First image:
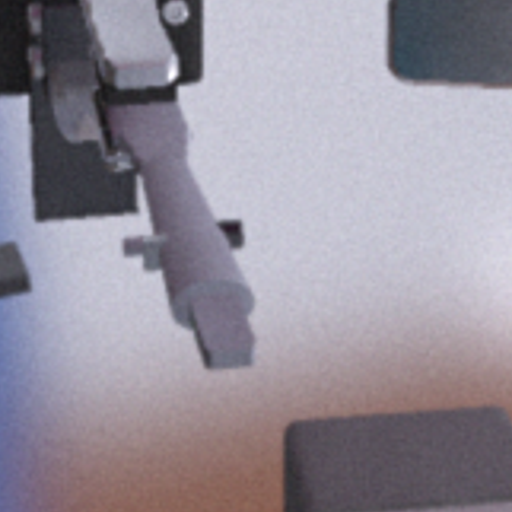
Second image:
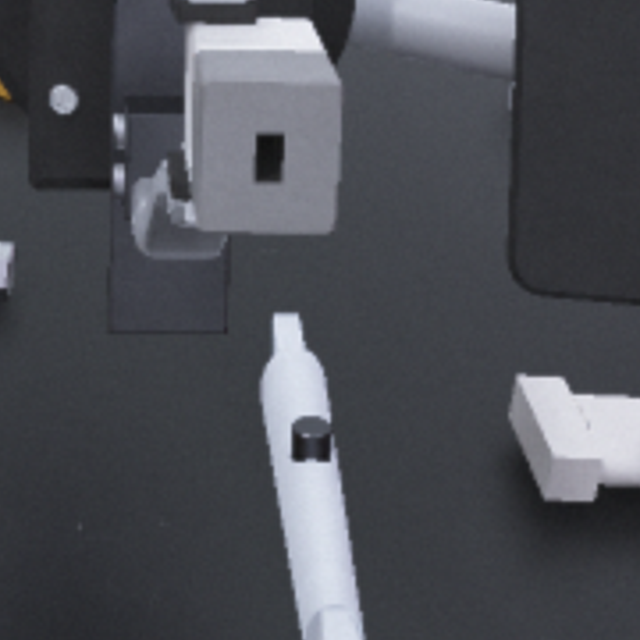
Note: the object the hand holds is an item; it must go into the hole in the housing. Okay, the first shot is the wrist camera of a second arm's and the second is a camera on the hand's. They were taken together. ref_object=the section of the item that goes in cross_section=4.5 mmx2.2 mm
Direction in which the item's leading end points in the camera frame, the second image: [0.01, -0.28, 0.96]
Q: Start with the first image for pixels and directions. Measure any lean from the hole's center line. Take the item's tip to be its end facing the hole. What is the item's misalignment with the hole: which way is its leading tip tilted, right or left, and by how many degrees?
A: Right, 4.0 degrees
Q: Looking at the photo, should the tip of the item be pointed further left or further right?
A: It should be pointed further left.
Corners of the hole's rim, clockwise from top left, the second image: (255, 133), (284, 133), (282, 182), (254, 182)
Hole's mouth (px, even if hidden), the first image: (393, 493)
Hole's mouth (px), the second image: (269, 158)
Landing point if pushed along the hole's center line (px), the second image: (261, 247)
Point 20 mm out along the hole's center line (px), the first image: (341, 346)
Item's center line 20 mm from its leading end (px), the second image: (304, 461)
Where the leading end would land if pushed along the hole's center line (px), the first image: (264, 508)
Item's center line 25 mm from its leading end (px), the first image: (186, 232)
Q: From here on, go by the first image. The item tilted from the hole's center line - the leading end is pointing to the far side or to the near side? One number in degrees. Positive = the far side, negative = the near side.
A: -0.7
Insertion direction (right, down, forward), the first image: [0.12, 0.29, -0.95]
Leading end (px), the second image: (283, 333)
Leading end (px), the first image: (232, 359)
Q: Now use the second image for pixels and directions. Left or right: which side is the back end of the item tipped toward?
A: Left
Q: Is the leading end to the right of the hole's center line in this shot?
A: No
